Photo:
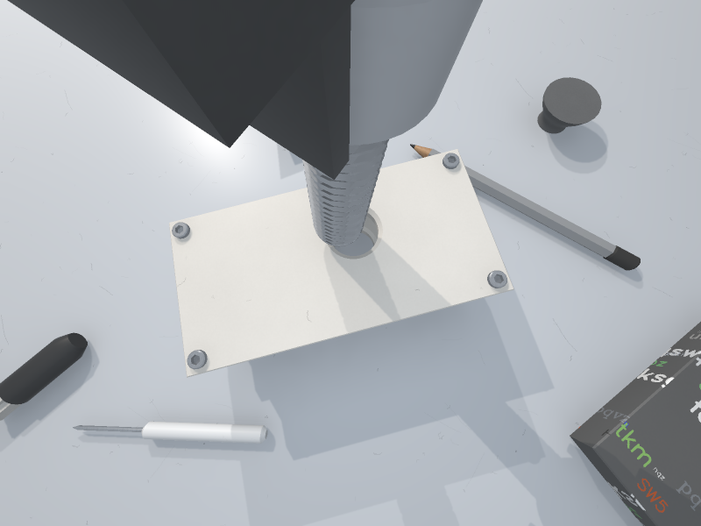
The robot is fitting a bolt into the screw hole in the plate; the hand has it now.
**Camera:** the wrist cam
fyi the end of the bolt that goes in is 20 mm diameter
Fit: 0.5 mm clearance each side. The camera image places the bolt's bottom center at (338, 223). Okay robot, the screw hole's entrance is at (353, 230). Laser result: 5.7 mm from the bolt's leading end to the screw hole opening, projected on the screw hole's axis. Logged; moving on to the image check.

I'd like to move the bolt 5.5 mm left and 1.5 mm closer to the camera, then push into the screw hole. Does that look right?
No. That move goes the wrong way. Tilt the bolt's top 5° left, pivoting on its bottom. Move the bolt 5.5 mm right and 1.5 mm closer to the camera. Then push it straight in.

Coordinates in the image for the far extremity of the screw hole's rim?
(350, 207)

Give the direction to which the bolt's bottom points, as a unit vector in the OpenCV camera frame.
[-0.05, 0.26, 0.97]

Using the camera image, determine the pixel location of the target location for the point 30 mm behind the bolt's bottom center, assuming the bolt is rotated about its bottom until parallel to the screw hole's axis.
(331, 187)

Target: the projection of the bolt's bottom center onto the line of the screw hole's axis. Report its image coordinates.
(353, 225)

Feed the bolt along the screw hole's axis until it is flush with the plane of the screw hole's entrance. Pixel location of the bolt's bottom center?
(339, 228)
